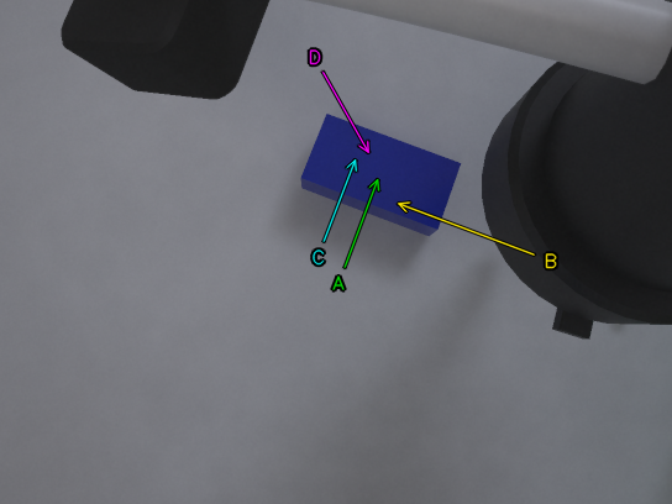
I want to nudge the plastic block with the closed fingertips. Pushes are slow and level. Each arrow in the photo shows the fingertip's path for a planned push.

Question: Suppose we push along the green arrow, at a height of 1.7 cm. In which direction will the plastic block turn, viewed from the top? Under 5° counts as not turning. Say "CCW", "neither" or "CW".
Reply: neither
